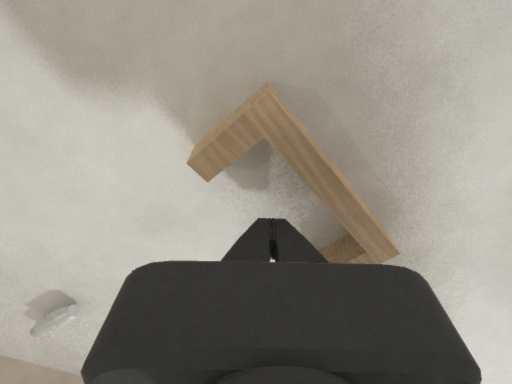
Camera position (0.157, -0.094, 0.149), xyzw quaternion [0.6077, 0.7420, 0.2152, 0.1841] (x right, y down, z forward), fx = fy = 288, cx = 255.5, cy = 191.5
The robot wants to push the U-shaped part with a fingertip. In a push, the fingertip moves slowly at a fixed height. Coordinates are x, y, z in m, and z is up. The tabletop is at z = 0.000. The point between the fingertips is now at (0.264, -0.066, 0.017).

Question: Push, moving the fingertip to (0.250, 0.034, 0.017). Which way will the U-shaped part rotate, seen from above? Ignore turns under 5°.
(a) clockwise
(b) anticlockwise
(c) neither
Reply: b

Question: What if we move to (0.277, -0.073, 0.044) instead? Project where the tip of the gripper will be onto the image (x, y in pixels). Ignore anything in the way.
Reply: (254, 278)

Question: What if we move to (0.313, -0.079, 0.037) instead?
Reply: (233, 305)

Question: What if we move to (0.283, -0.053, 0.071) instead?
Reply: (292, 338)
